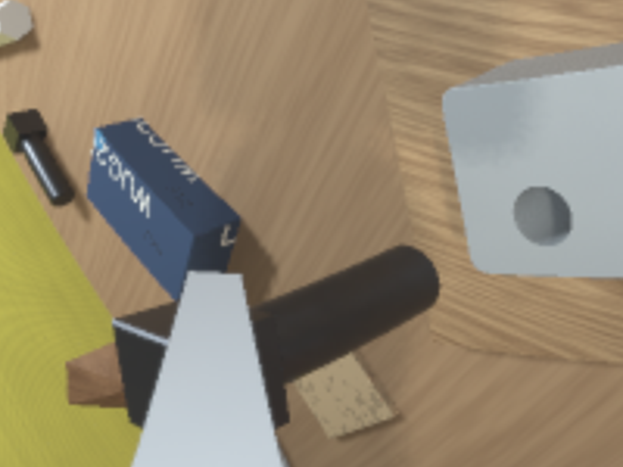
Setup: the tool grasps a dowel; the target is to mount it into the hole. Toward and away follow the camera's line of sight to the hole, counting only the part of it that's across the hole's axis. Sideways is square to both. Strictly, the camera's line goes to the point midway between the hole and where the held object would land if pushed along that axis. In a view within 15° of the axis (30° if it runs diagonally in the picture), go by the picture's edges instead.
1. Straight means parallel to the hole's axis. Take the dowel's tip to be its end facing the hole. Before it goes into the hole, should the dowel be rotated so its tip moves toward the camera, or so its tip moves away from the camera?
It should be rotated so its tip moves toward the camera.
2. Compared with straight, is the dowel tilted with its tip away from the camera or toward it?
It's tilted with its tip away from the camera.
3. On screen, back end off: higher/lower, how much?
Higher, 3°
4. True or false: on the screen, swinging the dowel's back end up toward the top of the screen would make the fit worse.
True
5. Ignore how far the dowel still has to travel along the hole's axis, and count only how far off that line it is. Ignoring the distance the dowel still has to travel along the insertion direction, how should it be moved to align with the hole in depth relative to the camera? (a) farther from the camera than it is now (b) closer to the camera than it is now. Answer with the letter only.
b
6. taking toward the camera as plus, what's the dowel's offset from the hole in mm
-3.4 mm
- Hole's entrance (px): [542, 216]
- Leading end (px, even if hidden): [411, 278]
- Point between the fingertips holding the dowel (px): [209, 350]
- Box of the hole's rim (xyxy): [513, 186, 572, 246]
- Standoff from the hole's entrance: 37.0 mm
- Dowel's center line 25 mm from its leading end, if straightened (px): [312, 335]
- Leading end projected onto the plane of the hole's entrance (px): [517, 206]
